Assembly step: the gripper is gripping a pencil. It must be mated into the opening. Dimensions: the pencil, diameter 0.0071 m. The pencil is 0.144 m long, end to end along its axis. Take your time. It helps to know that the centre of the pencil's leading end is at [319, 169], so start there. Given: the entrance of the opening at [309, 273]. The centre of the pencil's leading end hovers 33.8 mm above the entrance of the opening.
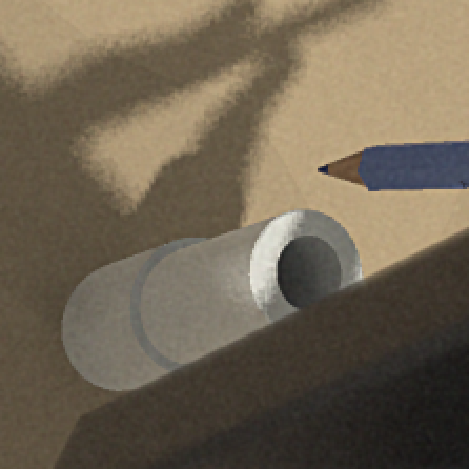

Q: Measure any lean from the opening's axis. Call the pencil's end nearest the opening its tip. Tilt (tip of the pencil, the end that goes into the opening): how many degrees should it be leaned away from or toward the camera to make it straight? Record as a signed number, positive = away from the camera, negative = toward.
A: 6.4°
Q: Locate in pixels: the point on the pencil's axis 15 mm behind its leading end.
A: [394, 166]
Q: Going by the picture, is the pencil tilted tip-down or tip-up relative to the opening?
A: tip-up
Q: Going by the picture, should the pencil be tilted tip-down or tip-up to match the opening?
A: tip-down
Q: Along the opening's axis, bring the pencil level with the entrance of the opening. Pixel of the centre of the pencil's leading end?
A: [202, 214]
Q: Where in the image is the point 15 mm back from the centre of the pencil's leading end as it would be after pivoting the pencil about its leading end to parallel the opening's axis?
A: [381, 146]
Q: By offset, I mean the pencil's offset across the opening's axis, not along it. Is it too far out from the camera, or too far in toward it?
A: Too far in toward the camera, 16 mm.
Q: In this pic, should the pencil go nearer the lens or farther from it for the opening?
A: Farther
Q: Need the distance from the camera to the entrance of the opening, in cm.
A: 20.9 cm
